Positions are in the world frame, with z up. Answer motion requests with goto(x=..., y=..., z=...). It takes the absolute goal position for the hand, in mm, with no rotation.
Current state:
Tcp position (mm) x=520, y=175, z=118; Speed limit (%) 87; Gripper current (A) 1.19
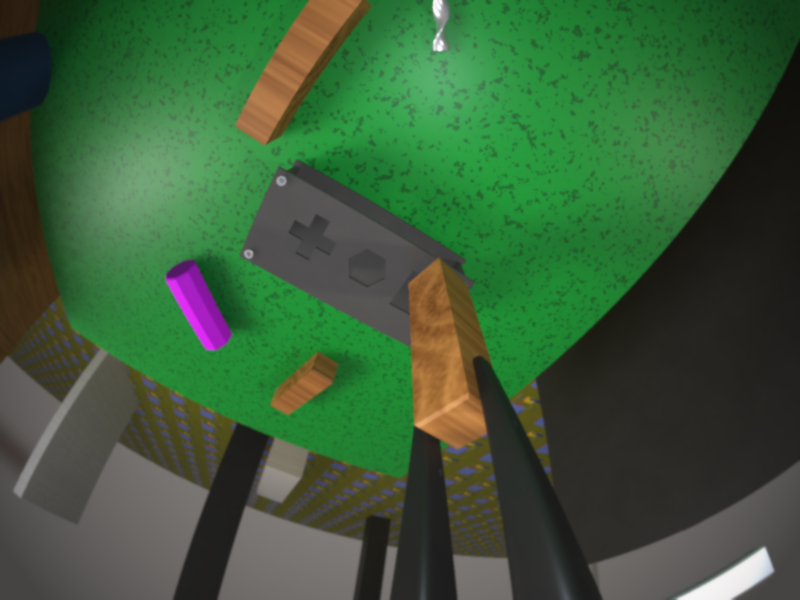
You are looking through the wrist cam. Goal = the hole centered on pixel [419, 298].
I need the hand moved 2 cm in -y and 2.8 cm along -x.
goto(x=492, y=155, z=118)
